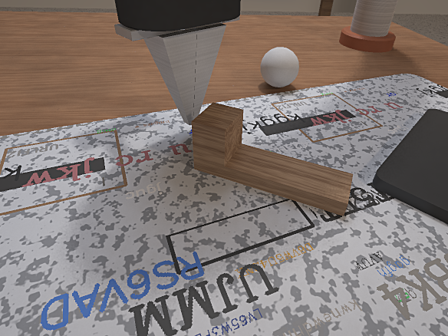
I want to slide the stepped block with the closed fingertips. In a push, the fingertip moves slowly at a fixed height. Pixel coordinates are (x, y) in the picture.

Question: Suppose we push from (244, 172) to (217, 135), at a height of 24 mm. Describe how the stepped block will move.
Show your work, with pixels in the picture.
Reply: In the picture, it goes mostly up.
The center of mass is at (251, 157). Projected to the push's height, it's at (252, 146).
The push's line passes left of the center of mass.
Pushing up, left of the center of mass, turns it clockwise.
Answer: It slides, and turns clockwise by about 25° (seen from above).
